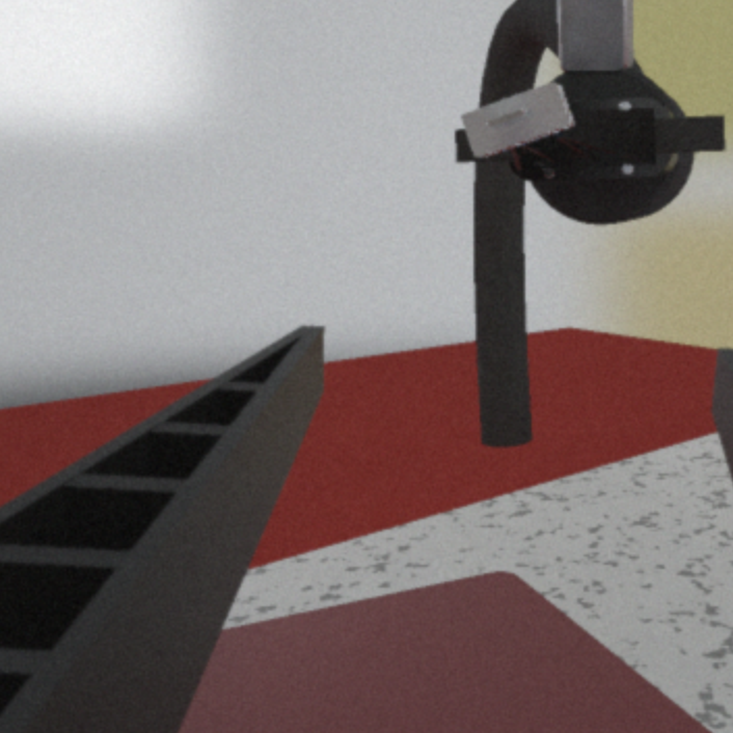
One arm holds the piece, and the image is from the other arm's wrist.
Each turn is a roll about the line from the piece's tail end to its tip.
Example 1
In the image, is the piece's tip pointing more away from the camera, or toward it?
Toward
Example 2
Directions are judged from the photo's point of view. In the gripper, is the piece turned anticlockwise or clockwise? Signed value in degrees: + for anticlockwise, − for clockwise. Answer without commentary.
16.4
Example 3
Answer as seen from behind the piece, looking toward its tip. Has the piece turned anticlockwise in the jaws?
No
